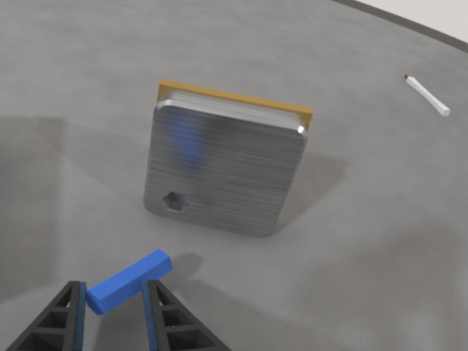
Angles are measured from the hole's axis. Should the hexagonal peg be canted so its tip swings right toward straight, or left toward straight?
Left
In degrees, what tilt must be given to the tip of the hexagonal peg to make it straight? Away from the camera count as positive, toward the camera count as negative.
-4°
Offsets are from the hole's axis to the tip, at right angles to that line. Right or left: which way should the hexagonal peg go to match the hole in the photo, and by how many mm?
Left, 3.0 mm
